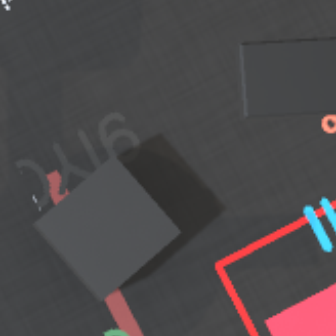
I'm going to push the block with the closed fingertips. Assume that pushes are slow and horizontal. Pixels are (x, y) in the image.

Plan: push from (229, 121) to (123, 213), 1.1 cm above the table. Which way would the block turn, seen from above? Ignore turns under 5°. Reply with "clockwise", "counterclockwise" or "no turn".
no turn
